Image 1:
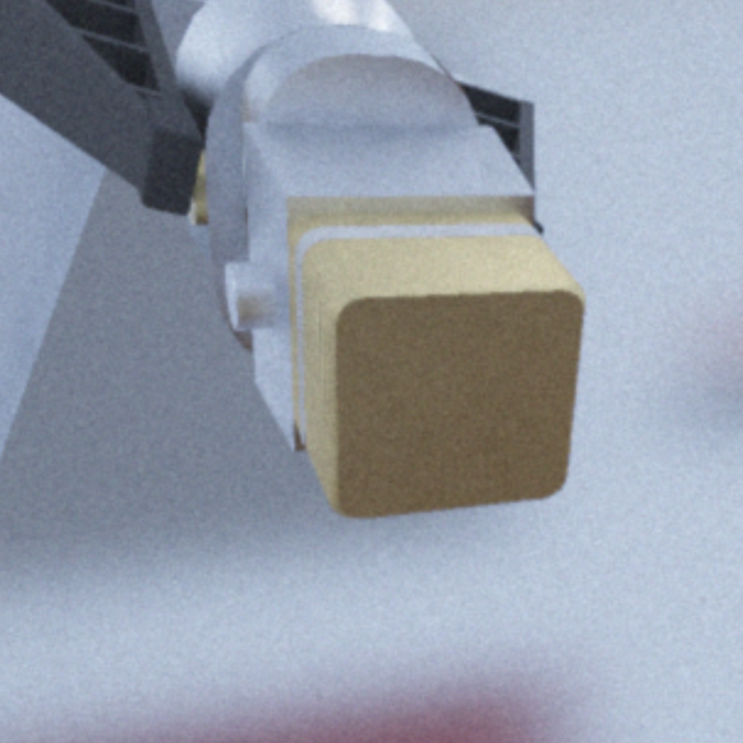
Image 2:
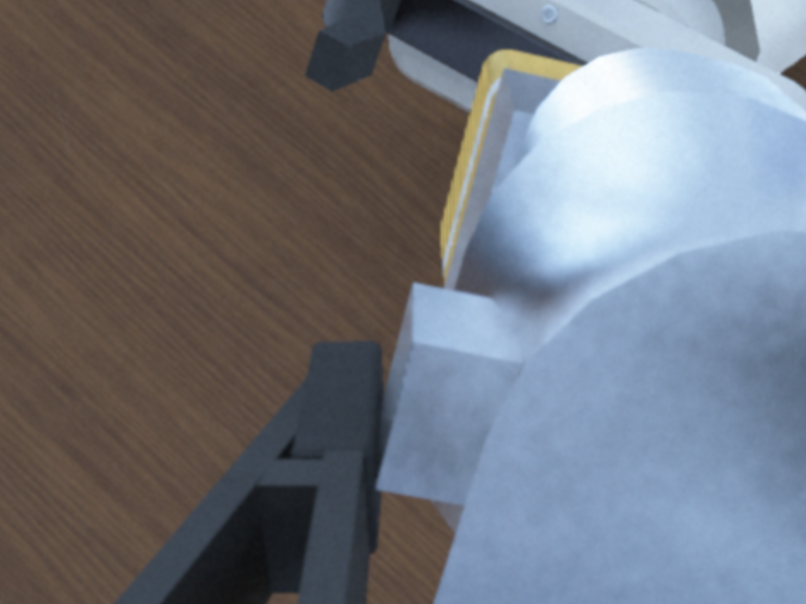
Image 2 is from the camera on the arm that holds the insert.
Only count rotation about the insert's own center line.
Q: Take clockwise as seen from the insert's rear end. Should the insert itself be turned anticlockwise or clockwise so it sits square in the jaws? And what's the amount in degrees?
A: Anticlockwise, 14°
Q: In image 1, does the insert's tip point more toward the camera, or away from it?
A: Toward
